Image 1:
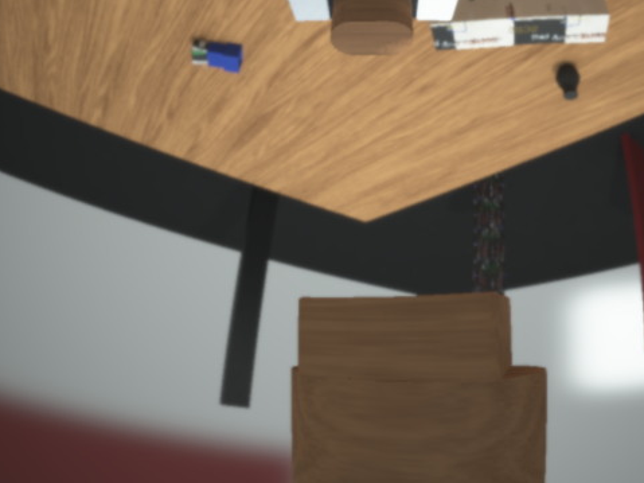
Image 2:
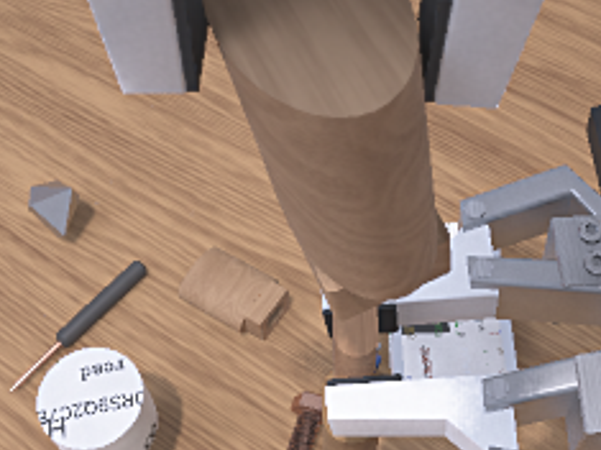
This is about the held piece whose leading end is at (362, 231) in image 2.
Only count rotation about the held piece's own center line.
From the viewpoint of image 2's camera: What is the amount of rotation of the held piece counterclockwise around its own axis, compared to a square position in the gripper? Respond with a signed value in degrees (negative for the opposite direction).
25
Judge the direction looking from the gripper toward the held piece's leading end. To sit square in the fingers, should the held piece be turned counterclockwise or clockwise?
Clockwise
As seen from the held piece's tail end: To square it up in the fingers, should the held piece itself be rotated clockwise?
Yes
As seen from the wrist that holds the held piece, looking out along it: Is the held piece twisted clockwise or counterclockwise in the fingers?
Counterclockwise
